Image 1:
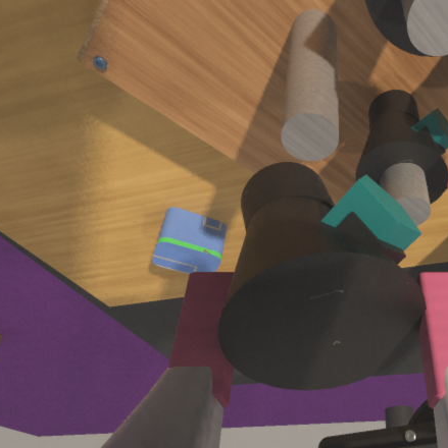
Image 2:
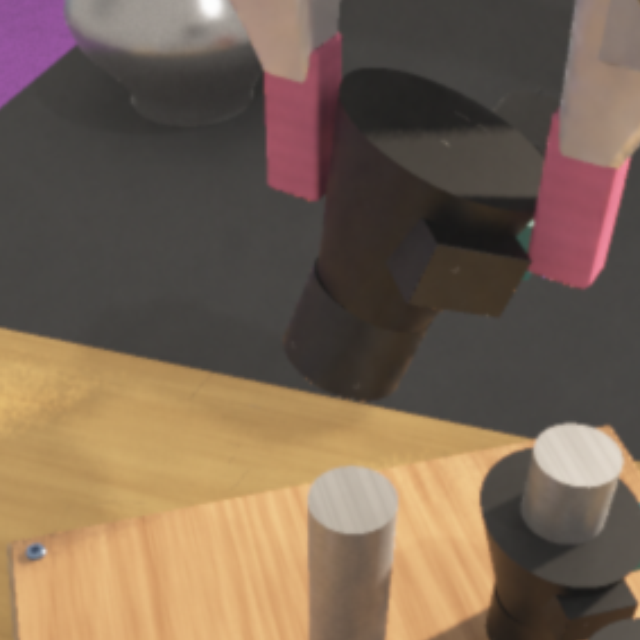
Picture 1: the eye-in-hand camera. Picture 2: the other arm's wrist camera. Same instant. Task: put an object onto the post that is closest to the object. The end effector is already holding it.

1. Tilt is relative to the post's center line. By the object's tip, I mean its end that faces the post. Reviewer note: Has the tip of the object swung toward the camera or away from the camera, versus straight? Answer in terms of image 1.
The tip has swung 16° away from the camera.
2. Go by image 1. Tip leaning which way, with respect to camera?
Away from the camera.
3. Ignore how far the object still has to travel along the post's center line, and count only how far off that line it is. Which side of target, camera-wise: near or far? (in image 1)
Near.
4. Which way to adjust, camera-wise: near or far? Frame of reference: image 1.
Far.
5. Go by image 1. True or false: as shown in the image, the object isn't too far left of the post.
False
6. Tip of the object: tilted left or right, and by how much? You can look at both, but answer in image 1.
Left by 13°
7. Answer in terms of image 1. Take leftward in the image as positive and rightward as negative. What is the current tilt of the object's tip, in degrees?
13°
